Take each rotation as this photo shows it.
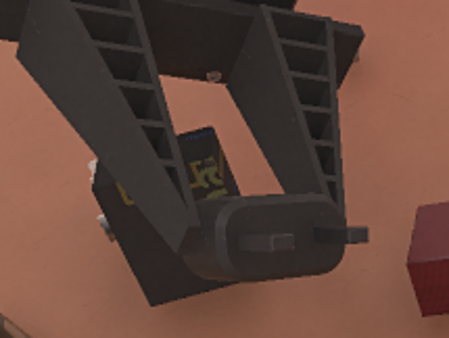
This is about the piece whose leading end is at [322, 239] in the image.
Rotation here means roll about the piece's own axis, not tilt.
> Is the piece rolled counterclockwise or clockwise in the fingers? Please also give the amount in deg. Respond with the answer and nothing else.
Counterclockwise, 7 degrees
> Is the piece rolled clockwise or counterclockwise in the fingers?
Counterclockwise
